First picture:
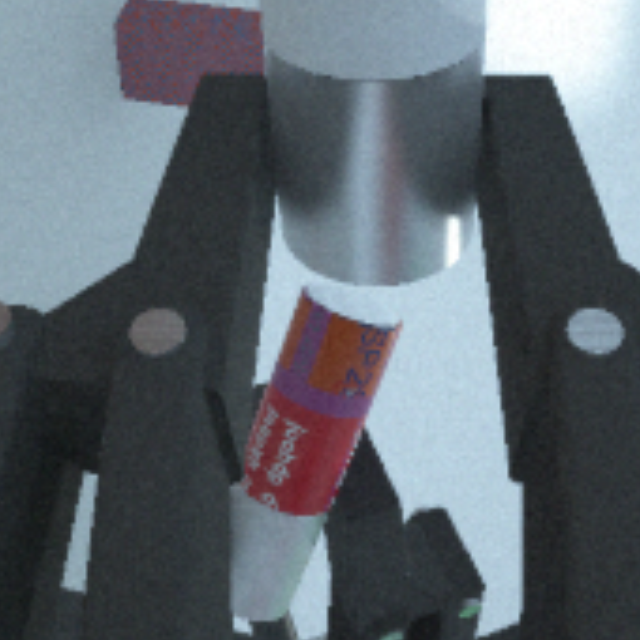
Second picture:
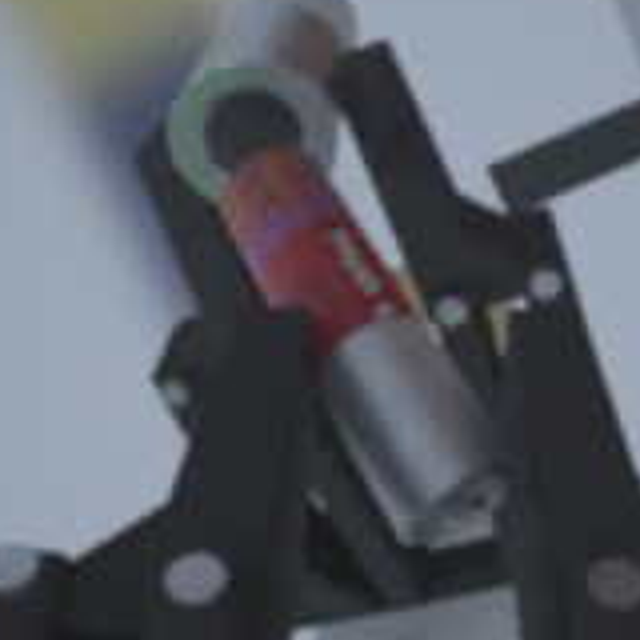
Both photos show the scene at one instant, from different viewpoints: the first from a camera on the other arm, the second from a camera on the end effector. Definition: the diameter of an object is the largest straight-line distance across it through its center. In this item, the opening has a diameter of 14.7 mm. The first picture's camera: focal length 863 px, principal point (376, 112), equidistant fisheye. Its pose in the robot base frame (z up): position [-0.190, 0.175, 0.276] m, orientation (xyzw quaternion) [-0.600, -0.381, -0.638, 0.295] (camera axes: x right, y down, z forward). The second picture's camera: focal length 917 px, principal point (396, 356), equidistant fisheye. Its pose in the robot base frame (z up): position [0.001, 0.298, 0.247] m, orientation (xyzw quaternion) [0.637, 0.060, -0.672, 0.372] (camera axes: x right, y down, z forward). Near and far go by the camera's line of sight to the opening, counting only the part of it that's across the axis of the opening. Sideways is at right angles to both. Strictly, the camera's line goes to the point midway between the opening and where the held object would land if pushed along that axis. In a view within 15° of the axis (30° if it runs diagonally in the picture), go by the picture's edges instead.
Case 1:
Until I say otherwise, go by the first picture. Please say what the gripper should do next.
Tilt the held battery's back end 21° right and 28° away from the camera, pivoting on its tip. Move the held battery 3.4 mm right and 2.6 mm away from the camera. Then guide it straight in.

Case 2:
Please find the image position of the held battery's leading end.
(353, 304)

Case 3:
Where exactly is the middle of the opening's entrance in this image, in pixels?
(377, 222)

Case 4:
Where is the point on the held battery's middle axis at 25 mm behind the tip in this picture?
(294, 461)

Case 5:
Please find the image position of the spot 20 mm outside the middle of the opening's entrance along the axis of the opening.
(379, 330)

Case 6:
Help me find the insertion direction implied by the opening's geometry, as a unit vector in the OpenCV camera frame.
[-0.01, -0.84, -0.54]

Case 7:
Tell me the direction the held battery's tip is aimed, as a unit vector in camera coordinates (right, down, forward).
[0.34, -0.94, -0.06]

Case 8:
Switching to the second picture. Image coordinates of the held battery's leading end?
(270, 187)

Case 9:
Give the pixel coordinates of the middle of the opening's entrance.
(252, 140)

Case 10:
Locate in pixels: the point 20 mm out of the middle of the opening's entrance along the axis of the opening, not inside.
(227, 209)

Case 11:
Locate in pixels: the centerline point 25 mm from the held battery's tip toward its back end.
(355, 329)

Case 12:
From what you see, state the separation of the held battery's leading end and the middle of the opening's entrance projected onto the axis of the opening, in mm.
11.9

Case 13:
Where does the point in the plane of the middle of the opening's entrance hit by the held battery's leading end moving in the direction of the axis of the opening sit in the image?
(281, 148)

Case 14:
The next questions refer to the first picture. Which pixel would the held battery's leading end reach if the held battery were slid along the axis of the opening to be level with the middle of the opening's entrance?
(350, 236)

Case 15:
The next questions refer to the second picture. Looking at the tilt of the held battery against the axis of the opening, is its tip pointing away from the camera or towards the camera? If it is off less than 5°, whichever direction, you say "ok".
Towards

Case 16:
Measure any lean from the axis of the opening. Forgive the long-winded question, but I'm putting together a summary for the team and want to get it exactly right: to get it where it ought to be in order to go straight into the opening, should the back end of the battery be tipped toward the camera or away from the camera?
Toward
